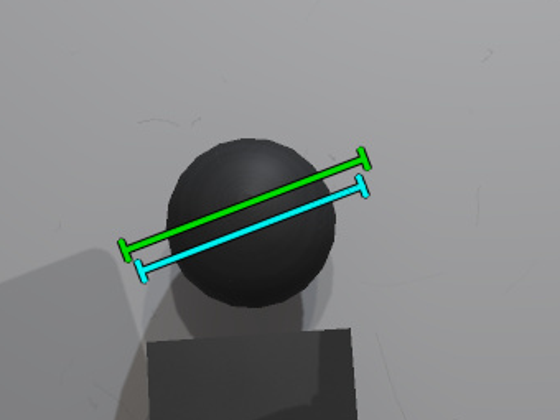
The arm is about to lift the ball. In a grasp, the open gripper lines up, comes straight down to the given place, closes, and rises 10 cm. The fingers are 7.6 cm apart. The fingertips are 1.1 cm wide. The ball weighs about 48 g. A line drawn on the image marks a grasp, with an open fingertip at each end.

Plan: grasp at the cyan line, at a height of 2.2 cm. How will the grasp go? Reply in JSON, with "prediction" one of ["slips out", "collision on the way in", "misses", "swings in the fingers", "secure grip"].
{"prediction": "secure grip"}
